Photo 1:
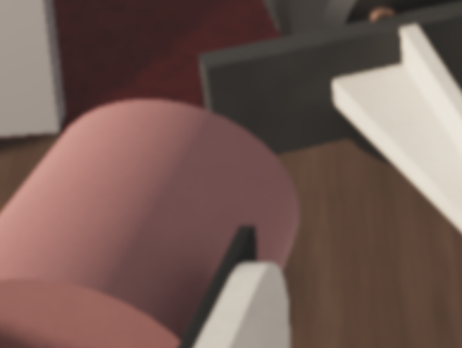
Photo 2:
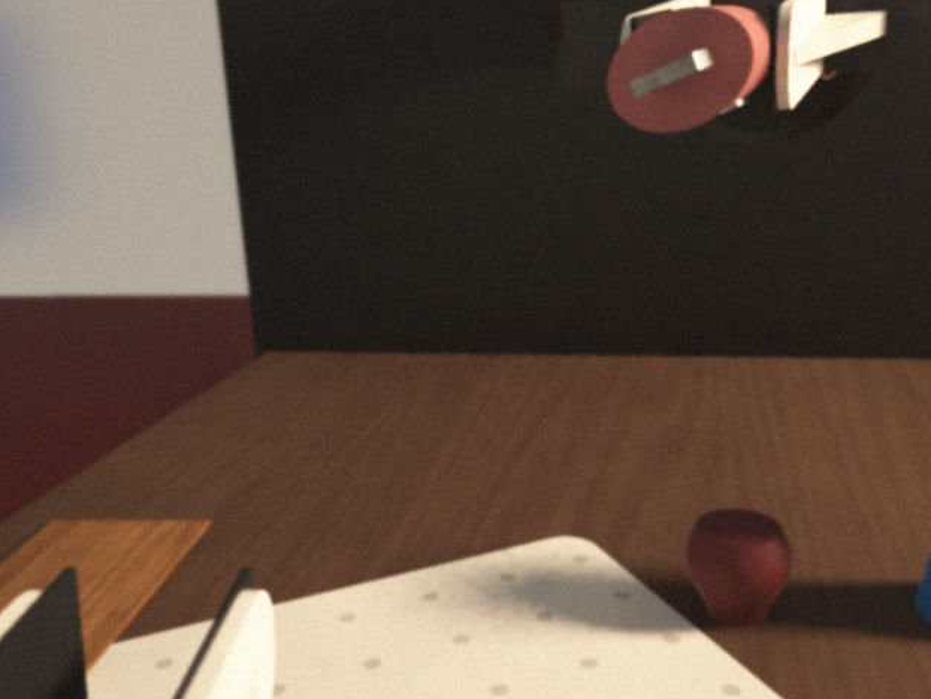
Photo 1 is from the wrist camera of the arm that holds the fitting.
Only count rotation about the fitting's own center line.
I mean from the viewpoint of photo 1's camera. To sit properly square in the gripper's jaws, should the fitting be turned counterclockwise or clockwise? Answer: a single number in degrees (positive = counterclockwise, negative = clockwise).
21
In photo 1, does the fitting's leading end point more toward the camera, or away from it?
Away
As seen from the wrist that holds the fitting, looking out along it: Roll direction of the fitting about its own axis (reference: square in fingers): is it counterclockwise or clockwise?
Clockwise
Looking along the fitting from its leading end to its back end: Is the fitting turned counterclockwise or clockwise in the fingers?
Counterclockwise
